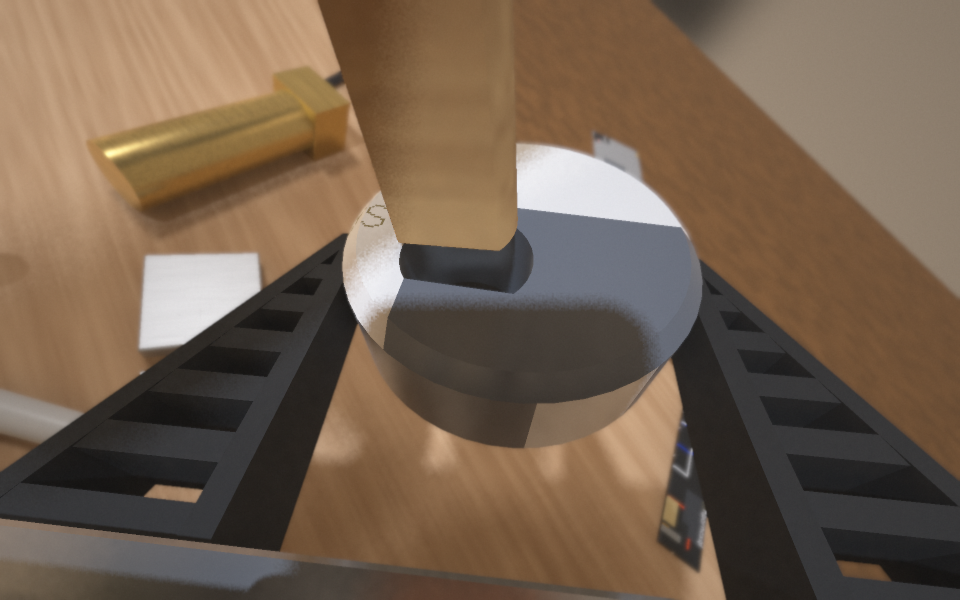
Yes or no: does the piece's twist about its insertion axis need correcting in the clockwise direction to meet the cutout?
No

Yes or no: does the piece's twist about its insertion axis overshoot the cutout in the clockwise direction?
Yes

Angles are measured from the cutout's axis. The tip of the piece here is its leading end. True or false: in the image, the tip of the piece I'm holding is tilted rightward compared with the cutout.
True

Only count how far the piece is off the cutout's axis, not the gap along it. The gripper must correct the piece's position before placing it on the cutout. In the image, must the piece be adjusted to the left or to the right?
To the right

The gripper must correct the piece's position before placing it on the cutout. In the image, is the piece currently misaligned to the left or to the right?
To the left

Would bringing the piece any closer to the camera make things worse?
No

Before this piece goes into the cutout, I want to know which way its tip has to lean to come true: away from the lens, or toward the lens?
Away from the lens

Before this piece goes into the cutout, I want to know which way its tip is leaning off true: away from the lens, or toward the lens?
Toward the lens

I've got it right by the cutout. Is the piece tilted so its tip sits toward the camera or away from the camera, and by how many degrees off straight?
Tip toward the camera, 1.5°
